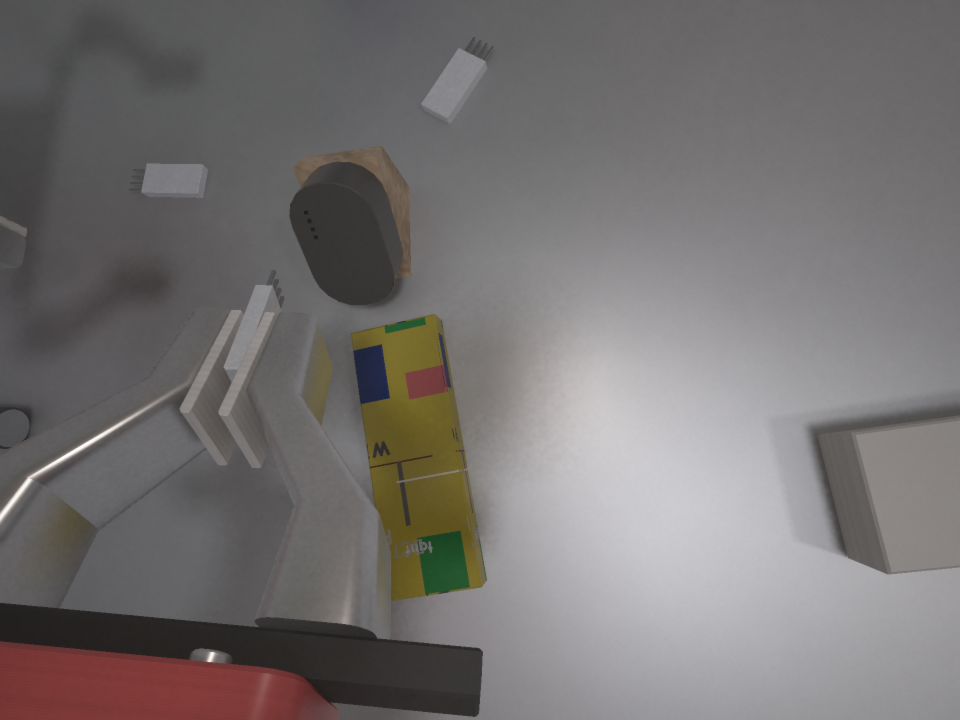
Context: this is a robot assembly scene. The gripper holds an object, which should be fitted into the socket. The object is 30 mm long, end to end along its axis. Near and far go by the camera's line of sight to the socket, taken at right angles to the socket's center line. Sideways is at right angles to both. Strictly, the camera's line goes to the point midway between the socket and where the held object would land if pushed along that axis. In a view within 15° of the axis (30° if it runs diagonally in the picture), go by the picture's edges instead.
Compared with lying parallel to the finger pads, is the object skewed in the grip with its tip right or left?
left
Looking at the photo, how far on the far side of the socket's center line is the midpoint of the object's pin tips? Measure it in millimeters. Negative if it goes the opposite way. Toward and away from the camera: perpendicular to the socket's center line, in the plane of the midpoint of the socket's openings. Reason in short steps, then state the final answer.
Tip at x=278, y=284, socket at x=311, y=225
Gap along the axis ≈ 36.1 mm
Pushed straight in, it lands at x=324, y=211
Its miss has a component of 19.1 px to the near side
Scale that way ≈ 3.01 px/mm
Offset = 19.1 / 3.01 = 6.3 mm
Answer: -6.3
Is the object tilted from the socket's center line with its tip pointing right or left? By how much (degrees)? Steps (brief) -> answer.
Tip at x=278, y=284
10 mm back along its center line: x=267, y=315
If it were straight, that would be at x=261, y=310
The difference has a component of 7.4 px right
At about 5.0 px/mm, that's 7.4 / 5.0 = 1.5 mm
Its back end leans asin(1.5 / 10) = 9° that way, so its tip points left
Answer: 9° left
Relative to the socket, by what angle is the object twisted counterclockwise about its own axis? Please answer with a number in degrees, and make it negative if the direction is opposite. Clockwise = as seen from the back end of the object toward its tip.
-11
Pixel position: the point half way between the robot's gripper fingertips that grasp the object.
x=267, y=341
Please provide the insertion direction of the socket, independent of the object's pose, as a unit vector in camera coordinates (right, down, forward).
[0.08, -0.65, 0.75]
